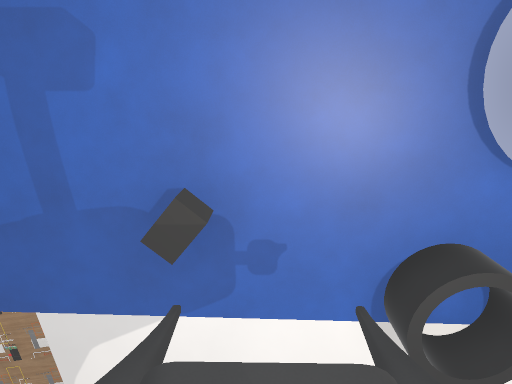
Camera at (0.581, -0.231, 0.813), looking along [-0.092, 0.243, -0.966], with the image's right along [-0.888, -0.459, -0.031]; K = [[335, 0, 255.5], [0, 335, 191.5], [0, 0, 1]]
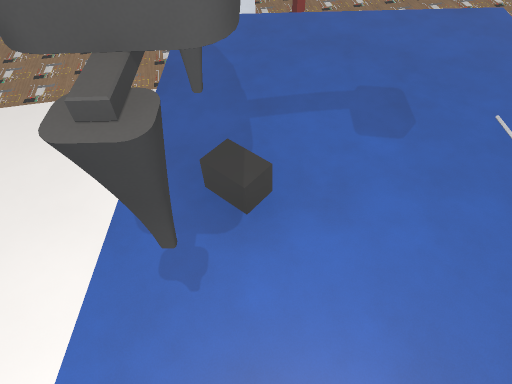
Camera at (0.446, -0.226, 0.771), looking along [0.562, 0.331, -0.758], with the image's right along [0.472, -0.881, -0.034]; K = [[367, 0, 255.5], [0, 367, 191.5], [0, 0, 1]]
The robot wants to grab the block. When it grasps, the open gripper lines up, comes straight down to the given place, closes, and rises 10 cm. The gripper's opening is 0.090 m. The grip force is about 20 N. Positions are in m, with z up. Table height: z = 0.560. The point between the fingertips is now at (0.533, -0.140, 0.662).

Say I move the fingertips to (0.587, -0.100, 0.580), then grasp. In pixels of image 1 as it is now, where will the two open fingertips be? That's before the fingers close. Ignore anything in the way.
(122, 255) and (239, 256)

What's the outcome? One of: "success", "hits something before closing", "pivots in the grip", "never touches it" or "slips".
slips

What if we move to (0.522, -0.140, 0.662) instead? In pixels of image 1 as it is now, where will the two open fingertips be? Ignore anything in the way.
(199, 317) and (373, 318)

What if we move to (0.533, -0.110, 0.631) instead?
(173, 316) and (317, 317)
